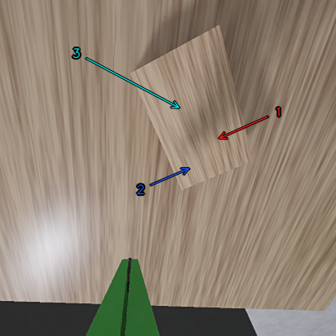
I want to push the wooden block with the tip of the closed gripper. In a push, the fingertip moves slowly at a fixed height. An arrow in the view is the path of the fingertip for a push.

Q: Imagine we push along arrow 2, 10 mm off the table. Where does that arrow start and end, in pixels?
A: From (150, 184) to (188, 168)

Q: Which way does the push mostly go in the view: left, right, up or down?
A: right

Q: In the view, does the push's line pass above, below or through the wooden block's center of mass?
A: Below it

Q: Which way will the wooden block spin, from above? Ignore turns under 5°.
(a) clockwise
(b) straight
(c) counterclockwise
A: c
